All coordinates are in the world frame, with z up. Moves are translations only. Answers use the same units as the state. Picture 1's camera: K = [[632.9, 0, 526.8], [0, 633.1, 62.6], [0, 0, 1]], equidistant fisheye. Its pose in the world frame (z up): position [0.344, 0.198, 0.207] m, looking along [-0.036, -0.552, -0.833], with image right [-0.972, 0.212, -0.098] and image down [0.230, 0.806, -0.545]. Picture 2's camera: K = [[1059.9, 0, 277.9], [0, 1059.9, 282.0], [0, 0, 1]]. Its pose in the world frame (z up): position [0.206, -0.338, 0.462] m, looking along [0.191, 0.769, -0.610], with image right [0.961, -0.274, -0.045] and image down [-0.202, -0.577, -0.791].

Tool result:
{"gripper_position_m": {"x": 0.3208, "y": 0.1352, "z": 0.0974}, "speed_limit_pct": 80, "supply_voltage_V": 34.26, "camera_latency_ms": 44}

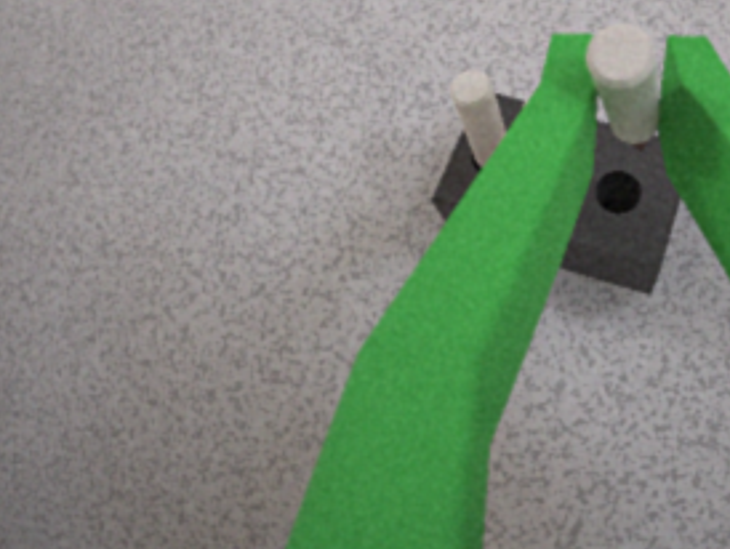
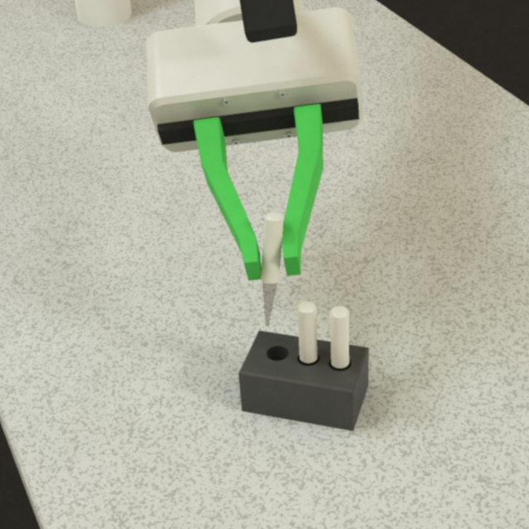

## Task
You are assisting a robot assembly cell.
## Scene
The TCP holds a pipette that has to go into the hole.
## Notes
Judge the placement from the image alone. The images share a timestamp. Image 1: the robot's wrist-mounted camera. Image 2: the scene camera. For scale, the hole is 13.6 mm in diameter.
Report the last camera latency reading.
44 ms
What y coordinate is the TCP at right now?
0.1352
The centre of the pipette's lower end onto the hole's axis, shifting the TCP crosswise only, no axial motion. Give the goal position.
{"x": 0.3265, "y": 0.1364, "z": 0.0974}
